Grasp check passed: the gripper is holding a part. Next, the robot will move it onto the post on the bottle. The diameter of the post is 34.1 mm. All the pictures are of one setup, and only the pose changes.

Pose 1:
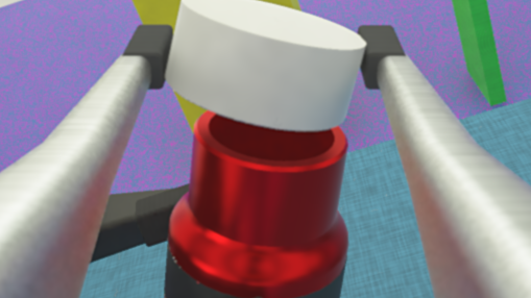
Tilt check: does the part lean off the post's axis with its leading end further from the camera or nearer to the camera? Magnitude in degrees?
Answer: 6° nearer
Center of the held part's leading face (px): x=256, y=93
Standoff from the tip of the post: 8.2 mm

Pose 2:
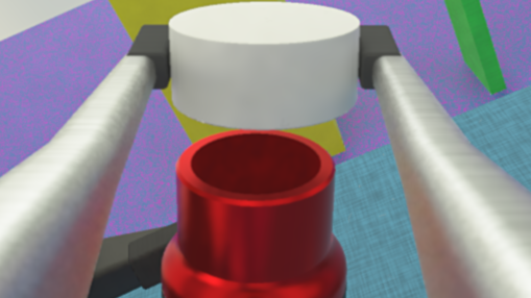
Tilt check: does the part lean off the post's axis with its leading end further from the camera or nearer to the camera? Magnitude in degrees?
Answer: 3° nearer
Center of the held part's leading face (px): x=265, y=95
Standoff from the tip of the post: 12.8 mm

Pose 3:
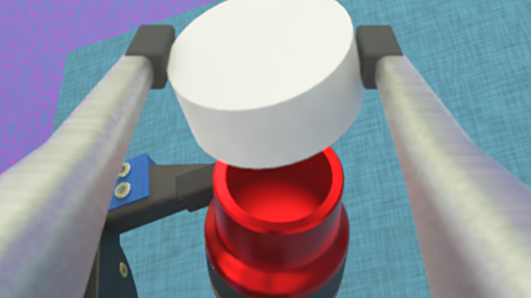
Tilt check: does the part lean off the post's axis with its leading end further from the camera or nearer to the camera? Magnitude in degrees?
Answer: 5° nearer
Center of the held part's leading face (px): x=276, y=100
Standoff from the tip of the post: 30.7 mm

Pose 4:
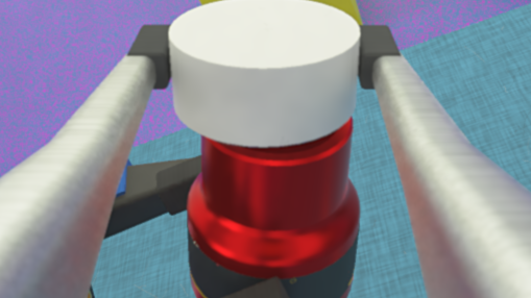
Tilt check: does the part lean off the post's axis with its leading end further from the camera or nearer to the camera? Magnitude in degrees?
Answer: 4° nearer
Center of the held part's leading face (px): x=265, y=99
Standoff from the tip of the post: 4.5 mm

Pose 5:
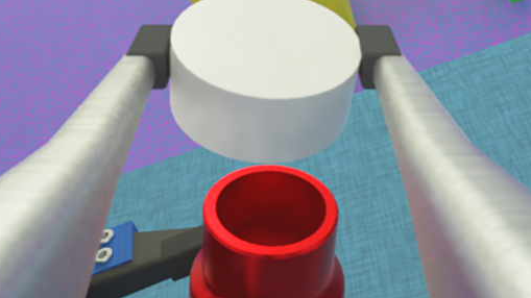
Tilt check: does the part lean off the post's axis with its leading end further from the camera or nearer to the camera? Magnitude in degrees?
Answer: 7° further
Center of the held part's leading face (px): x=259, y=100
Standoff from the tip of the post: 32.6 mm
